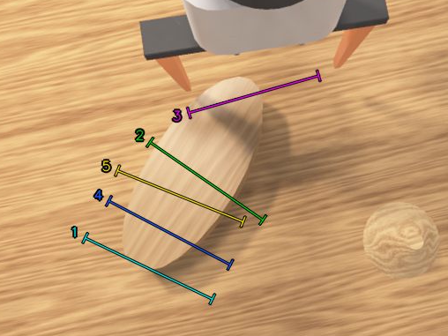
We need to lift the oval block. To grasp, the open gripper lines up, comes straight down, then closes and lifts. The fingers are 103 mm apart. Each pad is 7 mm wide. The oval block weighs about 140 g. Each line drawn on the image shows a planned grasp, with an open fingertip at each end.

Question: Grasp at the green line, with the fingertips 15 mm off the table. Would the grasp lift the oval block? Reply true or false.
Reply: true
